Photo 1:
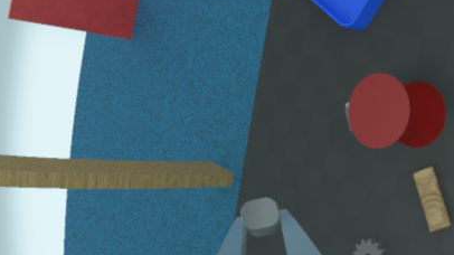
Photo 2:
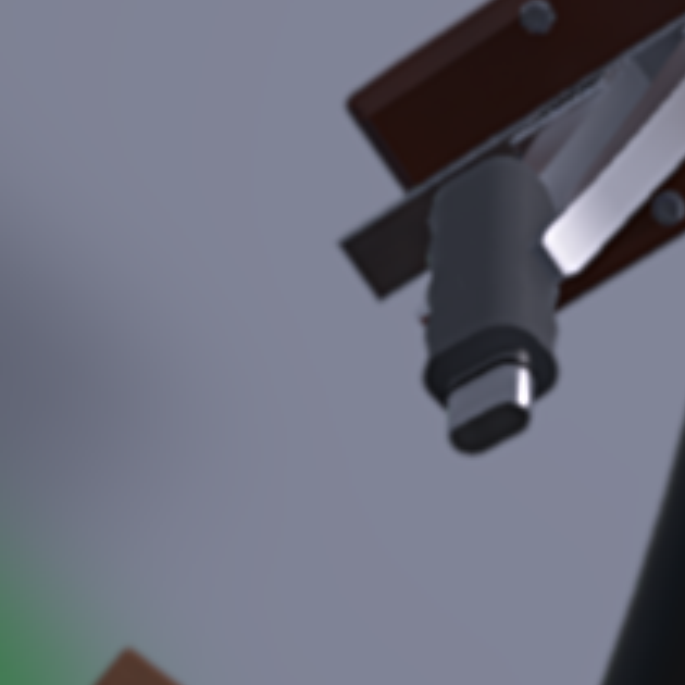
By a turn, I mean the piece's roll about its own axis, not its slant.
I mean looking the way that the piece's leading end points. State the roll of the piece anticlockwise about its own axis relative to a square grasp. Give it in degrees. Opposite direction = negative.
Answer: 3

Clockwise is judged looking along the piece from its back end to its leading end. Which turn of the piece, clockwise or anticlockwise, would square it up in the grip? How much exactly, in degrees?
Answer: clockwise, 3°
